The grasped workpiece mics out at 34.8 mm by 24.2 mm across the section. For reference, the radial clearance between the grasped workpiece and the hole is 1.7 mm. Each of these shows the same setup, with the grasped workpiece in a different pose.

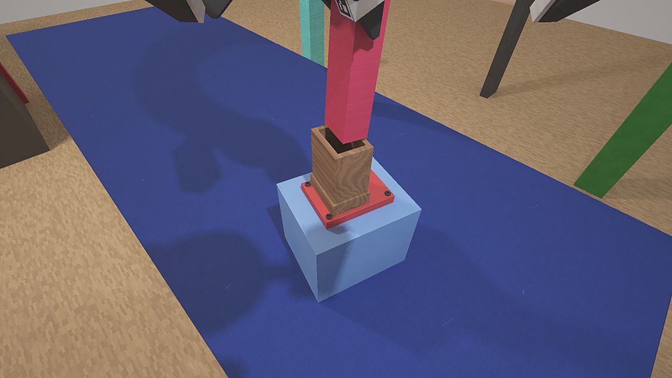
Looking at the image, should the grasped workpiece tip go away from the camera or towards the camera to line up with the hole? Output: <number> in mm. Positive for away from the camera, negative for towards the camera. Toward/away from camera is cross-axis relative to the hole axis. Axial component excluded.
-5.0
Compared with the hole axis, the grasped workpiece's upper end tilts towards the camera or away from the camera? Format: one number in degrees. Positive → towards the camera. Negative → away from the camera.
-2
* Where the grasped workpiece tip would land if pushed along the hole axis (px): (345, 134)
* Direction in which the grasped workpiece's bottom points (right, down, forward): [-0.07, 0.71, 0.70]

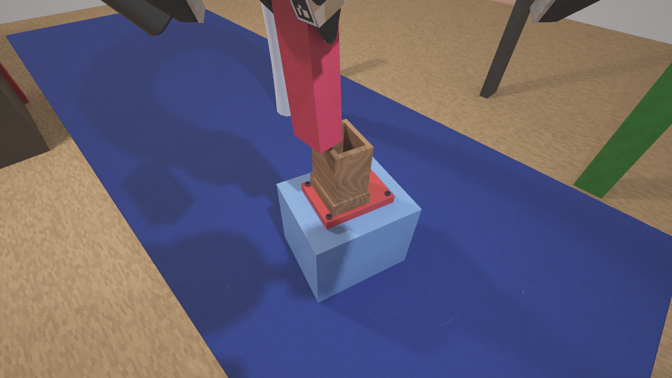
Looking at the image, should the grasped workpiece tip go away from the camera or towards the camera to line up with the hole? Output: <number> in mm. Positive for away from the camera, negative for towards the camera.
11.9
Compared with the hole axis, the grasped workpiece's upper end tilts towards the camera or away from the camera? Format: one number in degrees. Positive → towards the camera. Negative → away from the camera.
1
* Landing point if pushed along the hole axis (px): (318, 145)
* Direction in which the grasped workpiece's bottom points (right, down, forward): [0.04, 0.68, 0.73]

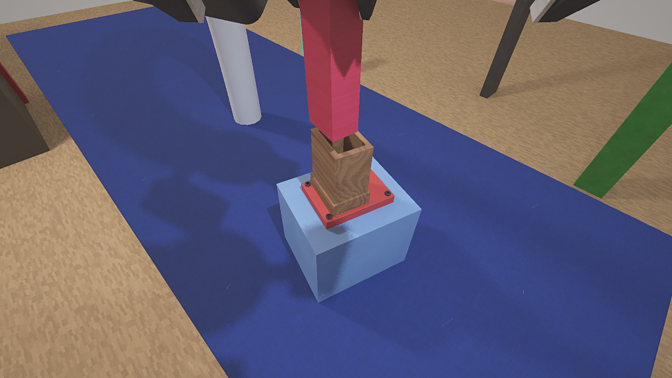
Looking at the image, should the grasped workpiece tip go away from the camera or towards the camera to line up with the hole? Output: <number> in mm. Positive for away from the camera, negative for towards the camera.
12.7
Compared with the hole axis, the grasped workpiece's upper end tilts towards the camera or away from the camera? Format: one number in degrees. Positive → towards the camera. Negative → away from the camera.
1
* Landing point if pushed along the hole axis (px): (332, 145)
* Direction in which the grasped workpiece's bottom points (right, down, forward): [0.01, 0.68, 0.73]

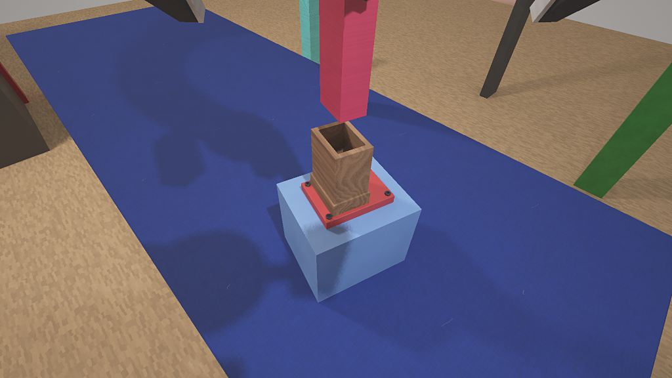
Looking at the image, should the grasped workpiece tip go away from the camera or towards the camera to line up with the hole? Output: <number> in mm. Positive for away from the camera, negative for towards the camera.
0.0
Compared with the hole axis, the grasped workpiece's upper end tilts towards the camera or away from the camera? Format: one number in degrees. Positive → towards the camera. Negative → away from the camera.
0
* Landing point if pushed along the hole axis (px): (341, 137)
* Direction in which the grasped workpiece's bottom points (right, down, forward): [-0.02, 0.70, 0.72]

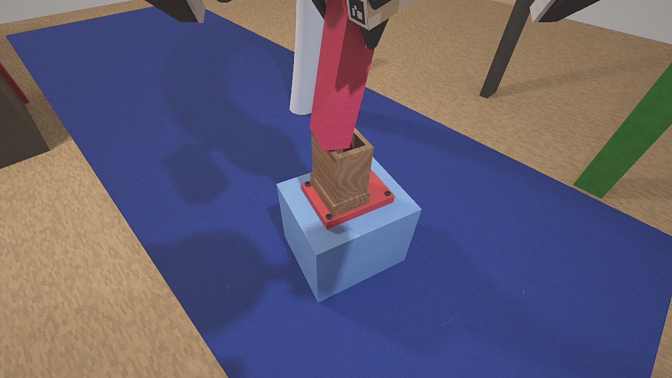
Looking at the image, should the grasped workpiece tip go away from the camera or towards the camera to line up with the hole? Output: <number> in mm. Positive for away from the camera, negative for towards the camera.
6.0
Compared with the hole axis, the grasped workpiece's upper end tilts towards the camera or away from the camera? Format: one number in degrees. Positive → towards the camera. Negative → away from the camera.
-2
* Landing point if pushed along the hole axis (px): (328, 141)
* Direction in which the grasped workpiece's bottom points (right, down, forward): [-0.17, 0.71, 0.68]

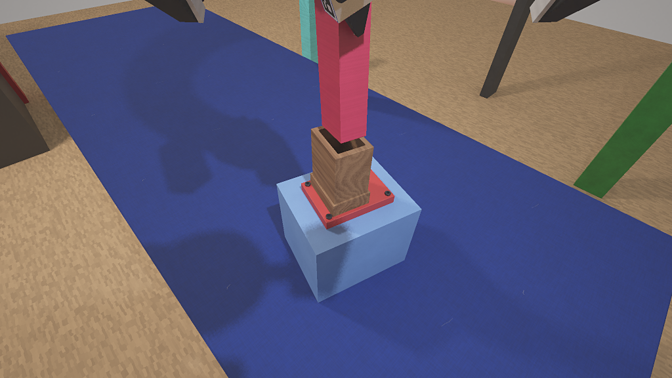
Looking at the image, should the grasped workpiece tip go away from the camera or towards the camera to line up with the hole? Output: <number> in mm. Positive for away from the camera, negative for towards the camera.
3.0
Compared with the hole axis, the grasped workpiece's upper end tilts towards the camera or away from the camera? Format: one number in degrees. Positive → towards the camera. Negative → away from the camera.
-5
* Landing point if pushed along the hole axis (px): (343, 139)
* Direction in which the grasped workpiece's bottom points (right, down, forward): [0.03, 0.76, 0.65]

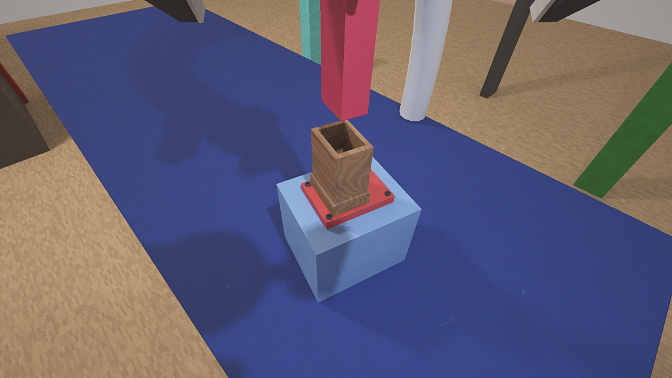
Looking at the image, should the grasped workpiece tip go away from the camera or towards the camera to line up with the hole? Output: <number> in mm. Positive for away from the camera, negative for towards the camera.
-0.6
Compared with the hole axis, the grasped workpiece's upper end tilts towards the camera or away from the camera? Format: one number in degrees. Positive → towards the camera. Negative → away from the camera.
0
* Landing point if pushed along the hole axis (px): (342, 137)
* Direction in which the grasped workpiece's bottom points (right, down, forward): [-0.02, 0.70, 0.72]

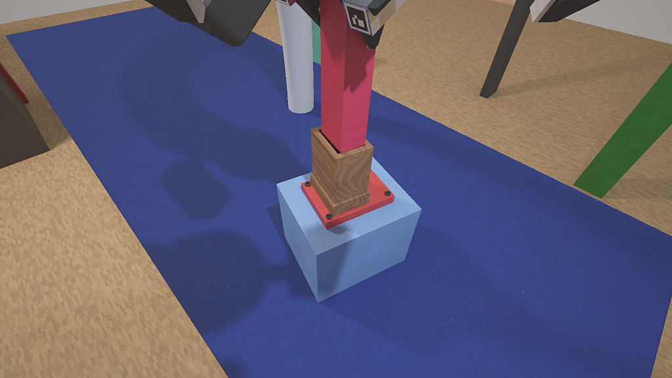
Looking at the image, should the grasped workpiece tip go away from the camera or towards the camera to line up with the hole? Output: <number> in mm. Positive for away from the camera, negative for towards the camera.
2.1
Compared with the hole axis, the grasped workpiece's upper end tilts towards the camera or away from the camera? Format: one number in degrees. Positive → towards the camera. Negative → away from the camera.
0
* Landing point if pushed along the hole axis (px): (342, 138)
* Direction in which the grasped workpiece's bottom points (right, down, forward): [-0.02, 0.70, 0.72]
